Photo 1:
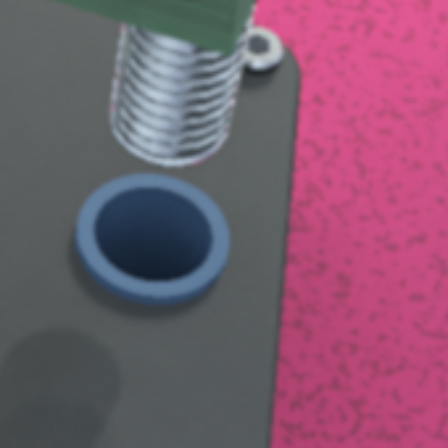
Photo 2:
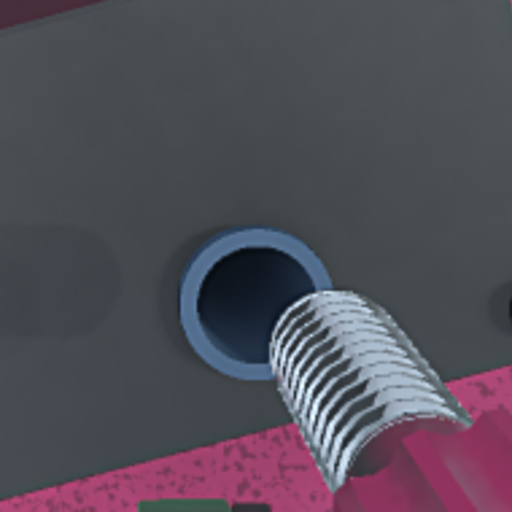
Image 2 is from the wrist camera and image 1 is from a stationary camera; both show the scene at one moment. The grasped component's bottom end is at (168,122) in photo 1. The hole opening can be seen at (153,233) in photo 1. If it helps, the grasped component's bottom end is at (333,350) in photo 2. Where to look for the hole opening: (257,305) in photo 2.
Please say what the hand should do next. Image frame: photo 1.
Move the grasped component 0.8 mm to the right and 3.7 mm toward the viewer. Then slide it straight in.
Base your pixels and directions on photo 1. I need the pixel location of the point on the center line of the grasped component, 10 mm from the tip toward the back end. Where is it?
(180,56)
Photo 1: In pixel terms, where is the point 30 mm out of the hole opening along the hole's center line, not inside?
(195,37)
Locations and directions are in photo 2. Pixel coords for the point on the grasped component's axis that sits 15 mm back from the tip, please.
(388,437)
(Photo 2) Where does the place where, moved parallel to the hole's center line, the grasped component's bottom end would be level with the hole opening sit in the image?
(291,290)
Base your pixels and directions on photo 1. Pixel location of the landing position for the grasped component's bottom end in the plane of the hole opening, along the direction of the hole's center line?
(151,204)
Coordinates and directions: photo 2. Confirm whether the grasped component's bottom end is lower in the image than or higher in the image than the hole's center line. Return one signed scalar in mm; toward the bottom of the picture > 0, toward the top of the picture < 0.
-1.6
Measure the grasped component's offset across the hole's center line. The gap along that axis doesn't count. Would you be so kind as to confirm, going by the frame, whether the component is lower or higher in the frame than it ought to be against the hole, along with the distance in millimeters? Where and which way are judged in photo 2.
Higher, 1.6 mm
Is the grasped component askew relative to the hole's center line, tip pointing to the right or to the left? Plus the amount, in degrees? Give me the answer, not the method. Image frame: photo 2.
2 degrees right
